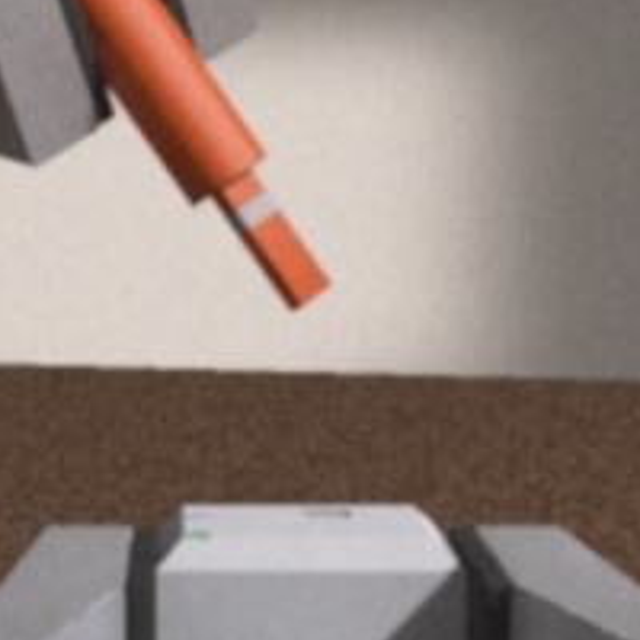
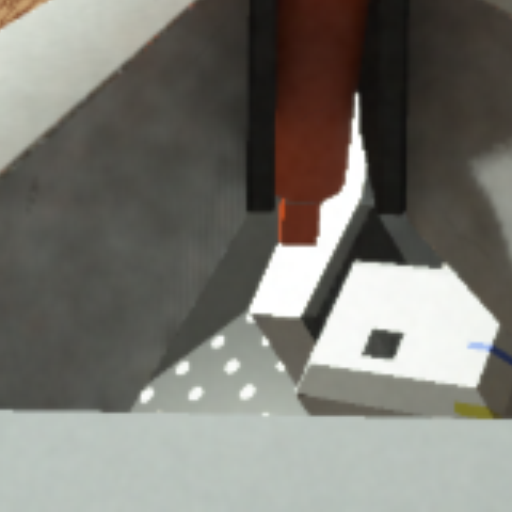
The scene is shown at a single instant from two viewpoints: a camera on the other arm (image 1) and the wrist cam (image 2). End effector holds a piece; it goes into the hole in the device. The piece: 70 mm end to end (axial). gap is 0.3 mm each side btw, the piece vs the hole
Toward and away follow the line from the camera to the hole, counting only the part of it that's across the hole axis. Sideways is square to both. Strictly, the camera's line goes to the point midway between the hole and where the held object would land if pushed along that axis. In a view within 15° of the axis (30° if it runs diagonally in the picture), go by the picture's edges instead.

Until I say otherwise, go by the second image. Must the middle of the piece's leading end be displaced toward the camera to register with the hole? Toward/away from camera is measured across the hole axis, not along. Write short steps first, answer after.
The second image: leading end at (298, 233), hole at (382, 344)
The first image: leading end at (312, 298), hole at (326, 513)
Let g be the gap along the axis, d the offset away from the second image's camera, and s the offset to the right in the second image
s ≈ -0.9 mm
In the second image it looks 13.3 mm out along the axis: 0.74 g + 0.68 d = 13.3
In the first image it looks 20.0 mm out along the axis: 0.98 g - 0.11 d - 0.18 s = 20.0
Solving: g = 20.0 mm, d = -2.2 mm
Final answer: No
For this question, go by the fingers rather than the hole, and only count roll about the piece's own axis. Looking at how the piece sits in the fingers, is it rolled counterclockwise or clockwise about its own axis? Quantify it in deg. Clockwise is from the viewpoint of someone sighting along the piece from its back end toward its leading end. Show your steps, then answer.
Across its leading end, its midline runs from (279, 233) to (317, 233)
Square in the fingers, that would run from (279, 233) to (317, 233)
So it's rolled about 0°
Final answer: 0°
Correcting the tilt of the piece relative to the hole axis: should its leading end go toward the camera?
Yes
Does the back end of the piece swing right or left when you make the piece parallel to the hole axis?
Left
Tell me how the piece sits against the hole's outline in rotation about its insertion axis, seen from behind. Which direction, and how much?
Counterclockwise, 26 degrees
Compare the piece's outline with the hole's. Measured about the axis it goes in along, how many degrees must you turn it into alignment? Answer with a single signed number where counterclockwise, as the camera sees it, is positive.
-26 degrees
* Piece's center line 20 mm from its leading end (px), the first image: (193, 128)
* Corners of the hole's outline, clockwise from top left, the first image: (301, 509), (348, 509), (352, 517), (304, 517)
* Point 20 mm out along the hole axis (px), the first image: (325, 300)
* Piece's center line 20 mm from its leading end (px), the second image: (307, 129)
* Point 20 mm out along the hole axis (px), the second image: (298, 216)
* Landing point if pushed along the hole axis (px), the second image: (384, 361)
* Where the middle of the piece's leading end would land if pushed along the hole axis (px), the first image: (312, 508)
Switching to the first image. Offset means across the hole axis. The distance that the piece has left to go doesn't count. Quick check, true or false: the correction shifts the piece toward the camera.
True
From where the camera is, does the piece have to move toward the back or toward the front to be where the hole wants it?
front
